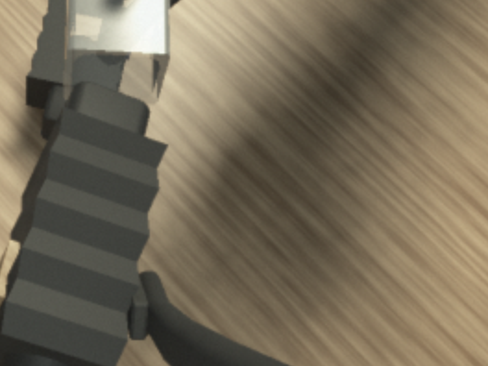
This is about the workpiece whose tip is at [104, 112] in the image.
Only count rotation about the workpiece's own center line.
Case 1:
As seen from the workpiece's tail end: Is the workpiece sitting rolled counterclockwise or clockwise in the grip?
clockwise
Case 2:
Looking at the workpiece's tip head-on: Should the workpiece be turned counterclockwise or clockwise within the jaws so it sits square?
clockwise
